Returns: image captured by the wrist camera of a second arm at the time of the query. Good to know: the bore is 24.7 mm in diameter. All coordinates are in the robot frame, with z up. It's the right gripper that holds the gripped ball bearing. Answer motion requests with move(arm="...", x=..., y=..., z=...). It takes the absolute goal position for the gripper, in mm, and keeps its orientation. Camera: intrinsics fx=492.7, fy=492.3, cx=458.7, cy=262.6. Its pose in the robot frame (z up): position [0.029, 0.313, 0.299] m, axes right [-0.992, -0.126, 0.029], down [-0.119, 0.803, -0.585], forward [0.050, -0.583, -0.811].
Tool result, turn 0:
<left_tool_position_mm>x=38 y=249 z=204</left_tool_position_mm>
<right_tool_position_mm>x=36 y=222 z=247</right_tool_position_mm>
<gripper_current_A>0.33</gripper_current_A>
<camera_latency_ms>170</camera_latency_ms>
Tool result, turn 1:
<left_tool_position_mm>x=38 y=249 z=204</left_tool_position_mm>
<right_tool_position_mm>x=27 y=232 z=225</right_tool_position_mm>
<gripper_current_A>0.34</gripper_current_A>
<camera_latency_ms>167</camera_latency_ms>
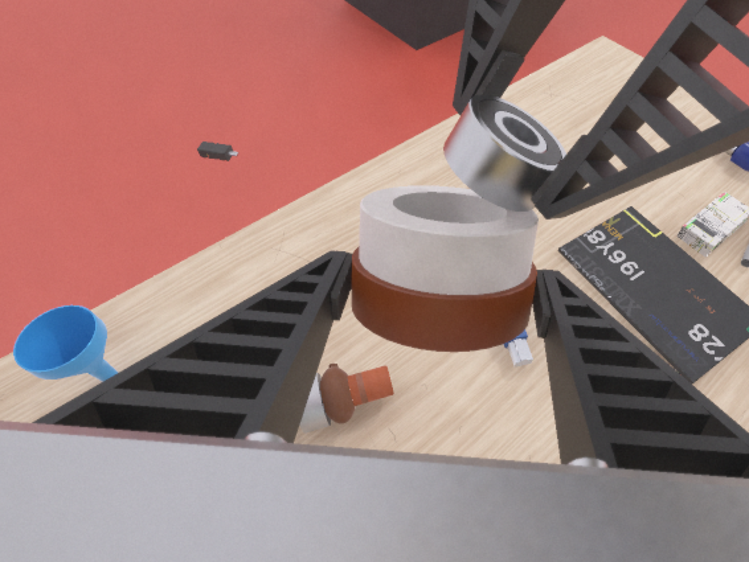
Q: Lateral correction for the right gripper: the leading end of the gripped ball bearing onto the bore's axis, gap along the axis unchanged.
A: move(arm="right", x=35, y=236, z=228)

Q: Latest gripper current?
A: 0.34 A
